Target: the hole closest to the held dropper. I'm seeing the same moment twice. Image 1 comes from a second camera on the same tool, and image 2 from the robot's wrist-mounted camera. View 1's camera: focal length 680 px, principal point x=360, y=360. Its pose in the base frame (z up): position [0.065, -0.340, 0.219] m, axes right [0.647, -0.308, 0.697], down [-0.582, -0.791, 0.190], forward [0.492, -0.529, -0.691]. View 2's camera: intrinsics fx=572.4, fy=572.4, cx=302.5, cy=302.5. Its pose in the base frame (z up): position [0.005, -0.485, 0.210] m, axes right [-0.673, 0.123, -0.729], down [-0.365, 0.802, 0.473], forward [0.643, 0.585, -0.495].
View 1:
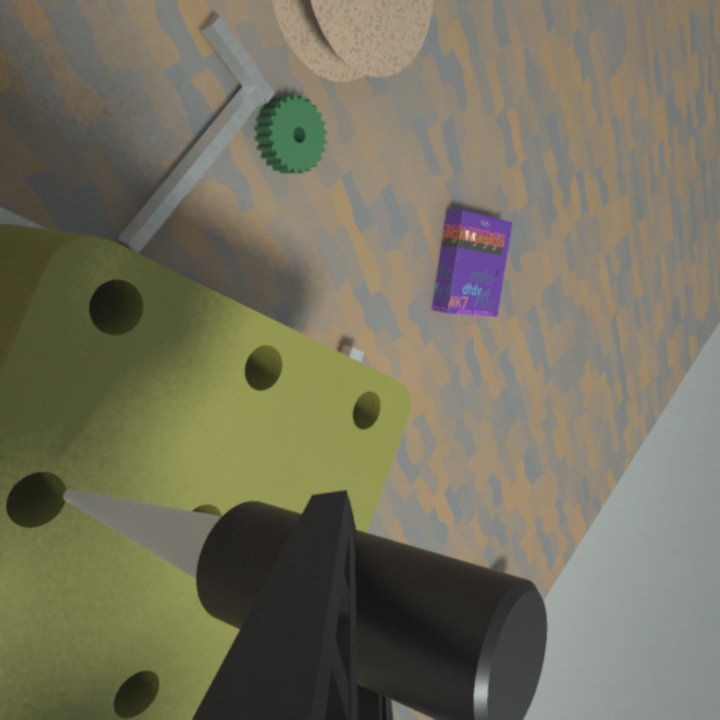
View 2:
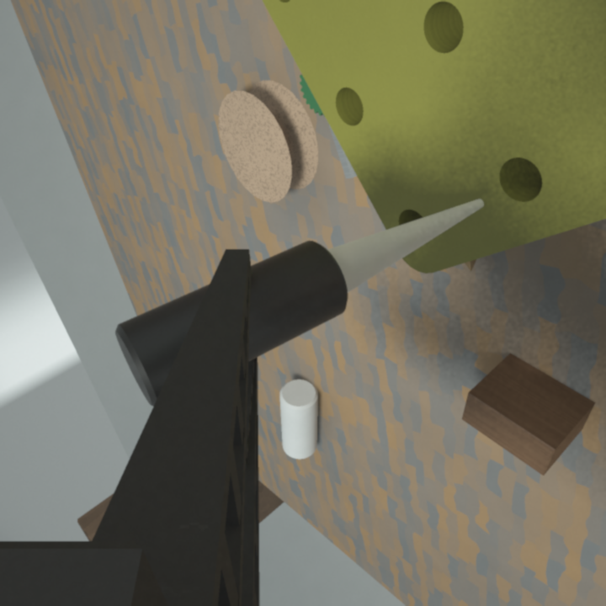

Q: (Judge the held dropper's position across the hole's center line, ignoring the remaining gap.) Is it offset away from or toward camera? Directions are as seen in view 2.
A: Away
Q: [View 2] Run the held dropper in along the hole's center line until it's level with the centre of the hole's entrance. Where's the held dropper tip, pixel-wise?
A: x=505, y=186
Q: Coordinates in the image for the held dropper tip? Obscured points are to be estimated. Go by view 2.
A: x=480, y=203
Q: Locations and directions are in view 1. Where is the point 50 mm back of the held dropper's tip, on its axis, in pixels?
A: x=246, y=561
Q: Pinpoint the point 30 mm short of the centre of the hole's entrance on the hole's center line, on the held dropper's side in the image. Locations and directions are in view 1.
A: x=99, y=556
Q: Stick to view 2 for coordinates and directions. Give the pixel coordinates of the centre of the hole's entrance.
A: x=520, y=180
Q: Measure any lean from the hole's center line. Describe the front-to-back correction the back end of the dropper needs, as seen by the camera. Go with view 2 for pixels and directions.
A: Leaning toward the camera
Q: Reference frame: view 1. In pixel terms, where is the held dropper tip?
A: x=68, y=495
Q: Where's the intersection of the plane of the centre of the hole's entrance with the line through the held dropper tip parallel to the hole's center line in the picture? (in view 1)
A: x=46, y=477
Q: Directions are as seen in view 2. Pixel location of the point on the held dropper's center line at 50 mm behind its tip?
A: x=320, y=279
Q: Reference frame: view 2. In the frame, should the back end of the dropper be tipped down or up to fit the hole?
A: down
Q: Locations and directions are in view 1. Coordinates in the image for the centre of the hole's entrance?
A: x=37, y=499
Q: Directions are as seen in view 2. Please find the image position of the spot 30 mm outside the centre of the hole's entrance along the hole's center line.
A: x=450, y=227
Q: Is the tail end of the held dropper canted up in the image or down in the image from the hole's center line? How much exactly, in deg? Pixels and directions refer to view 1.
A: up, 5°
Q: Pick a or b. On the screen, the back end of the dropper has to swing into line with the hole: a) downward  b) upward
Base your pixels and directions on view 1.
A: a
